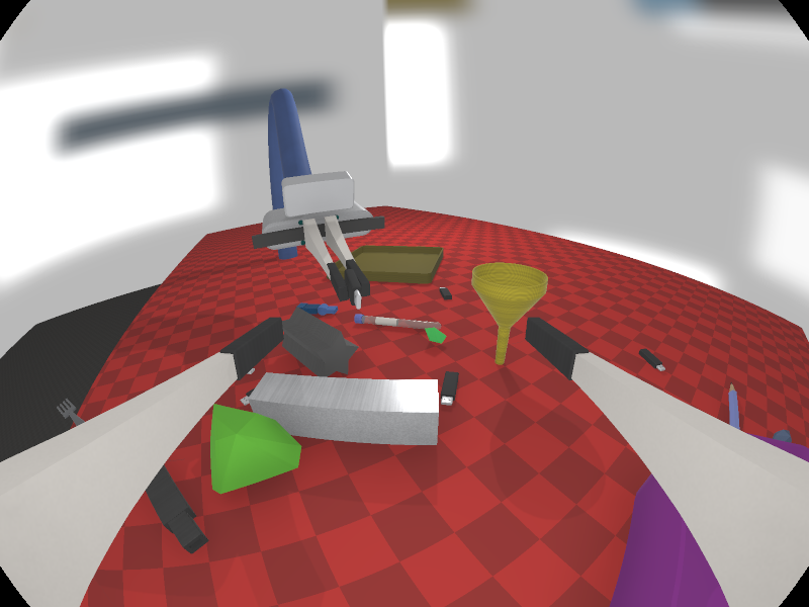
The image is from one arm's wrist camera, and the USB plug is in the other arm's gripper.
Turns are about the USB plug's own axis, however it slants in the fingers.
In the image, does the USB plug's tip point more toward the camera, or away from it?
toward
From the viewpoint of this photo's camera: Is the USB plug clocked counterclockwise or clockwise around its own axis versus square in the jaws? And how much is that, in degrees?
clockwise, 7°
